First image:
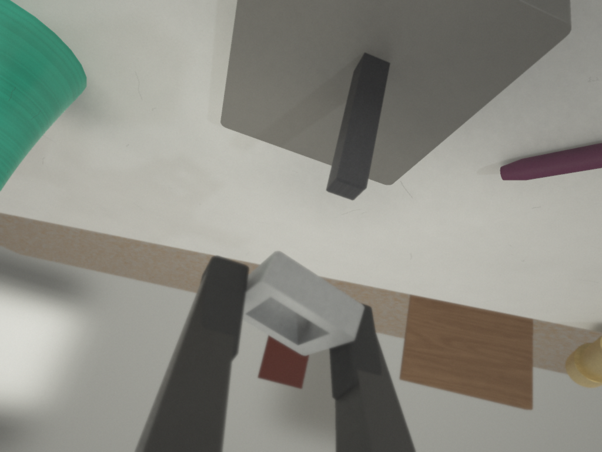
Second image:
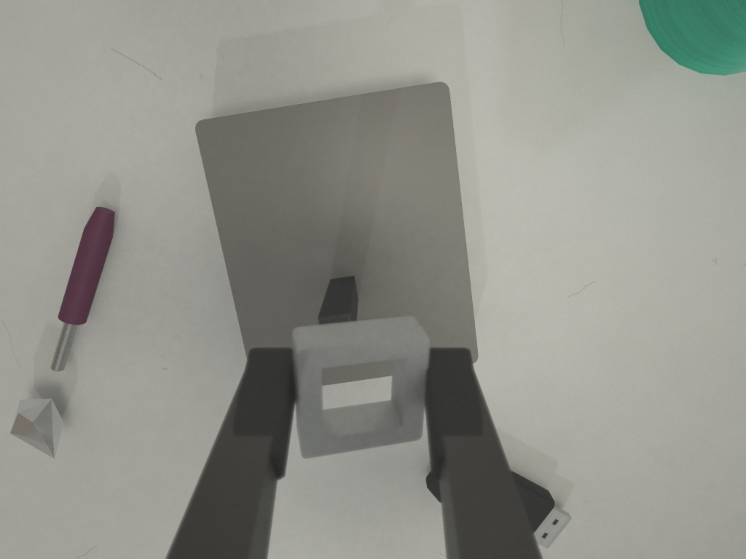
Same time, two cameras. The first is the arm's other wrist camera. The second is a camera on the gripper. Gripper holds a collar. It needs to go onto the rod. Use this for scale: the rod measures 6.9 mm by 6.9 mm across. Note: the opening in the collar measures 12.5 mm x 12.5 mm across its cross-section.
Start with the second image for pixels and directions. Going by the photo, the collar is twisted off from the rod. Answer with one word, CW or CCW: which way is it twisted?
CW
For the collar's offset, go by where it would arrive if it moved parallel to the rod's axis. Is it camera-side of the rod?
Yes.
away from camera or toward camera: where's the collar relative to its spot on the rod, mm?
toward camera, 2.1 mm
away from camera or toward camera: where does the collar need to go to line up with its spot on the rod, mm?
away from camera, 2.1 mm
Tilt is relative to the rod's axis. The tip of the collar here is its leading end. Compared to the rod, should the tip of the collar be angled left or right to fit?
Right.
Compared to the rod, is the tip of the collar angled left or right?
Left.
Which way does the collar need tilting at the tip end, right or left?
Right
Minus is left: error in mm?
4.3 mm
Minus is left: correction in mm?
-4.3 mm
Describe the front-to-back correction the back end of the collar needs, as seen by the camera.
Leaning toward the camera
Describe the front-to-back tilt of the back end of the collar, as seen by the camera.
Leaning away from the camera
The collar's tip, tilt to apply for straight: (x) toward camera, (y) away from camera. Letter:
y
